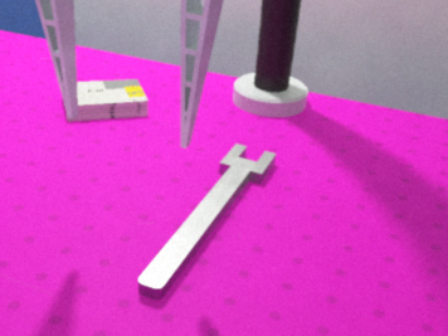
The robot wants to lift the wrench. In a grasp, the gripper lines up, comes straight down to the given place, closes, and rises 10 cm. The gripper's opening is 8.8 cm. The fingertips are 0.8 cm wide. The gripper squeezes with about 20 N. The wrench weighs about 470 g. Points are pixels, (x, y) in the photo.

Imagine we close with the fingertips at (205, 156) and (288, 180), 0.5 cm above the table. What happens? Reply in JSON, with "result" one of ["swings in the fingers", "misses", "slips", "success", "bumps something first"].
{"result": "swings in the fingers"}
